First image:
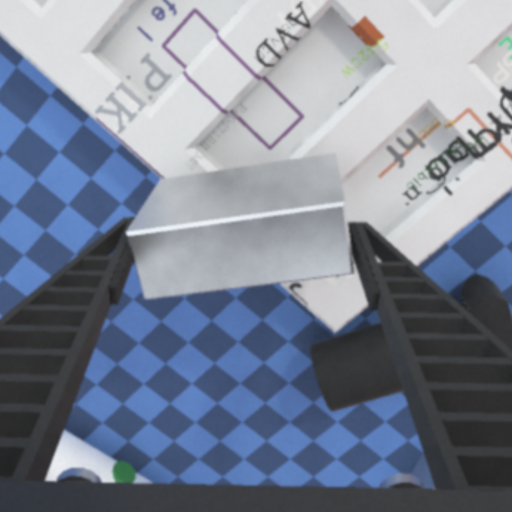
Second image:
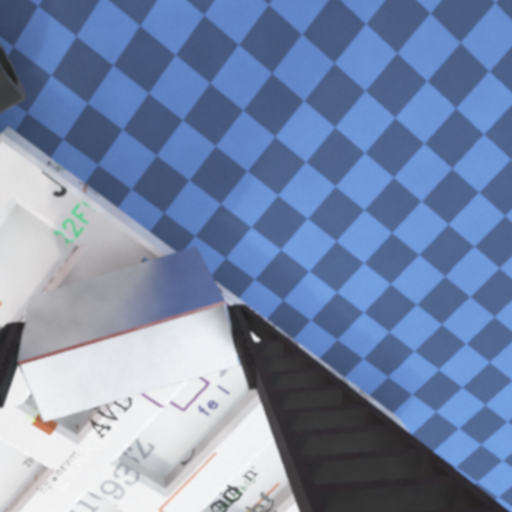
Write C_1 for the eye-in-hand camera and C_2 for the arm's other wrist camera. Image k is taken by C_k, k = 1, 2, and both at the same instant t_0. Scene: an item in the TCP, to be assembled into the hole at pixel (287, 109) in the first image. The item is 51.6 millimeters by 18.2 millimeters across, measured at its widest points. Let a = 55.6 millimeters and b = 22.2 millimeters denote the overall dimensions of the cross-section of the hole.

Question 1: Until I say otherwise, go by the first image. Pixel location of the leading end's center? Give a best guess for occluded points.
(252, 195)

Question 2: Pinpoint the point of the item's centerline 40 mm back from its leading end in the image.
(240, 250)

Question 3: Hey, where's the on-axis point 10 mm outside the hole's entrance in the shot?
(287, 117)

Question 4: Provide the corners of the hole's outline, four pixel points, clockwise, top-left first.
(332, 6), (387, 65), (247, 199), (193, 149)

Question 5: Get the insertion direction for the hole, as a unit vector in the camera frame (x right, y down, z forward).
[0.04, -0.40, 0.92]

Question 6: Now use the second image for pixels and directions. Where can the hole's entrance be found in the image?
(99, 364)

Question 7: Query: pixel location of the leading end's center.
(120, 297)

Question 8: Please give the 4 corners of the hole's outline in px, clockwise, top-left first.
(124, 281), (179, 320), (76, 438), (22, 405)

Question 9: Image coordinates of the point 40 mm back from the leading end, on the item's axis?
(130, 360)

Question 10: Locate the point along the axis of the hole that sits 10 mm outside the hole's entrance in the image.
(98, 379)

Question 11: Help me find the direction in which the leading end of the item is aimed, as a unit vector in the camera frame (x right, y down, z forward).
[-0.07, -0.43, 0.90]

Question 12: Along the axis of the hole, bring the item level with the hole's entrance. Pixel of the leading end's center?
(120, 291)

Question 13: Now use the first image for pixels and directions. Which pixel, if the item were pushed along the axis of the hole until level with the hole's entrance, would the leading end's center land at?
(252, 189)

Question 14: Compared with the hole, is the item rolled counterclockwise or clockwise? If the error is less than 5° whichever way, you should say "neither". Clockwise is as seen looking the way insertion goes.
Clockwise

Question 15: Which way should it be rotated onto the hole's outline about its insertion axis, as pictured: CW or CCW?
CCW

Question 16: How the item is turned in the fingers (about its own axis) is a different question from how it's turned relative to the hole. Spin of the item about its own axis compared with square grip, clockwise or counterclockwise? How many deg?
Counterclockwise, 11°

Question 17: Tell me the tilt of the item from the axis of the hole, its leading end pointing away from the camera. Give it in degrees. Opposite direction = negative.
1

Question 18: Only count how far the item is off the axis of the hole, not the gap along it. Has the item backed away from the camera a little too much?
Yes

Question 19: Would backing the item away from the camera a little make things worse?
Yes

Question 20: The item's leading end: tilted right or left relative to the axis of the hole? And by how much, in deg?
Right, 2°

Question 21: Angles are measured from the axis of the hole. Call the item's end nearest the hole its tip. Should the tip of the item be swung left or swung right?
It should be swung left.
